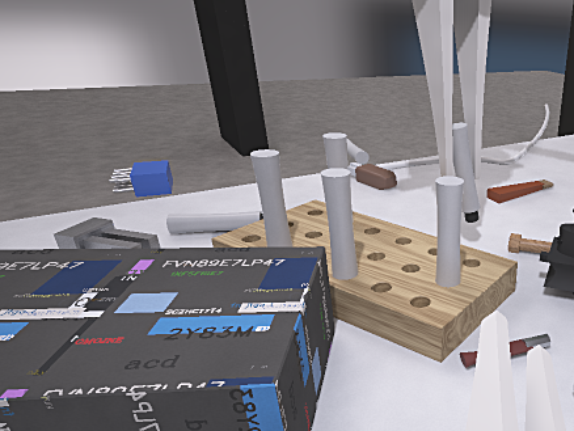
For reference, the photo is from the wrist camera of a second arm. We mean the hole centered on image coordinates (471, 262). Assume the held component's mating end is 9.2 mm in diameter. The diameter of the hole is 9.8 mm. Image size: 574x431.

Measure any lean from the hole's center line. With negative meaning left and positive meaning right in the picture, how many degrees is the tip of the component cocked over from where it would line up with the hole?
11.0°
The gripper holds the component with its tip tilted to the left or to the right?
The tip is tilted to the right.
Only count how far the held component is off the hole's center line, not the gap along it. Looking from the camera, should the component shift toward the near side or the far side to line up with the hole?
Near side
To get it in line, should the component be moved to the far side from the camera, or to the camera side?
To the camera side, 58.0 mm.
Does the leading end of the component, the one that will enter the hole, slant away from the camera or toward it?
away
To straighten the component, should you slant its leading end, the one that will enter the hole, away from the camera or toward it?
toward
